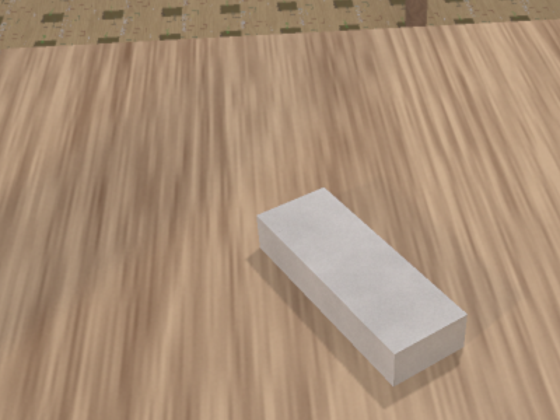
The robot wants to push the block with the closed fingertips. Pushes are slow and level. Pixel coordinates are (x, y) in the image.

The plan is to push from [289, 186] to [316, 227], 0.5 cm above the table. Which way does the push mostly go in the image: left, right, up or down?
down

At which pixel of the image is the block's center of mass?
[355, 278]

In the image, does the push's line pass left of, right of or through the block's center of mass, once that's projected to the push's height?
Through it

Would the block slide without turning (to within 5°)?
Yes
